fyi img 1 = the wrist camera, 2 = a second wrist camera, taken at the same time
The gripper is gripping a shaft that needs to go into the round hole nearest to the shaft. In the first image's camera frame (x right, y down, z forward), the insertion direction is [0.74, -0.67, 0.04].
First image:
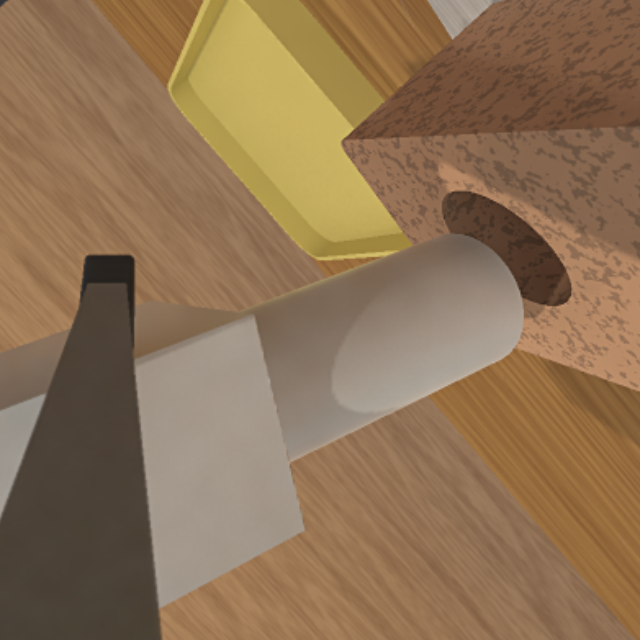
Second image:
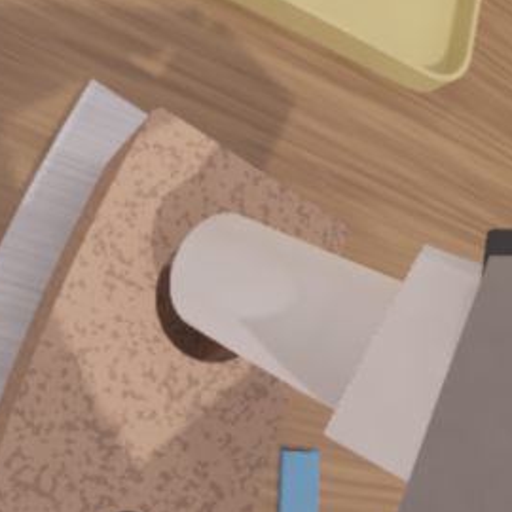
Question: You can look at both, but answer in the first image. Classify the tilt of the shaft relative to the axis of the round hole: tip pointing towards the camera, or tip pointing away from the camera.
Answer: Away
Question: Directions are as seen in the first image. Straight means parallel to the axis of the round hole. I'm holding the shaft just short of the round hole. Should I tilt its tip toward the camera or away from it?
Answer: Toward the camera.
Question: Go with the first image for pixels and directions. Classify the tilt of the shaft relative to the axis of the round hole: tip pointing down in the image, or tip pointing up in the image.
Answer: Down
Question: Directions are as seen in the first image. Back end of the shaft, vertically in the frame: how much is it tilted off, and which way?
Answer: 15°, up
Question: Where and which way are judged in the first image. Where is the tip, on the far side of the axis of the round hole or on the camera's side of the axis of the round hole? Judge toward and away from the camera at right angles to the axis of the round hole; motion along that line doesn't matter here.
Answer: Far side
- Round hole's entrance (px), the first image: (502, 249)
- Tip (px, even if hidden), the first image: (470, 296)
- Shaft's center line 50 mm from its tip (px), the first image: (276, 379)
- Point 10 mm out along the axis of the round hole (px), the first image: (466, 282)
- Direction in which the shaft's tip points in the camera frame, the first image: [0.87, -0.31, 0.39]
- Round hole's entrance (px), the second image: (213, 300)
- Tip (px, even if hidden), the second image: (213, 269)
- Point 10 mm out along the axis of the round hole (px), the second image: (228, 296)
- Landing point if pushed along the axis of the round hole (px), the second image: (200, 274)
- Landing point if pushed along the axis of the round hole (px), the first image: (502, 266)
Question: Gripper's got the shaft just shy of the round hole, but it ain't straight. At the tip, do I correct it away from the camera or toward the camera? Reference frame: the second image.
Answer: Away
